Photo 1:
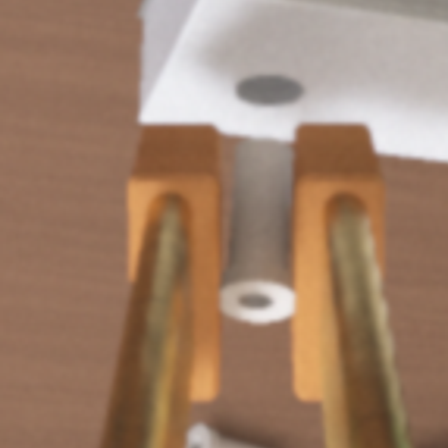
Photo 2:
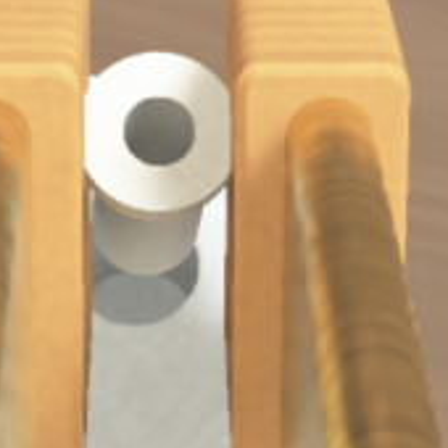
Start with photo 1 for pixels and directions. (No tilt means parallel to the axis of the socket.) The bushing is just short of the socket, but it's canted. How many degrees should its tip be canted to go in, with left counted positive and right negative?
+2°

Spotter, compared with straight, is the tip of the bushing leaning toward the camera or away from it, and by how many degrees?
Away from the camera, 7°

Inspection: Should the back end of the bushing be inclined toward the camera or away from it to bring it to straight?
The back end should be inclined 7° away from the camera.

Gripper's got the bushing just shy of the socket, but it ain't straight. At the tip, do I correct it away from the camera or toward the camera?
Toward
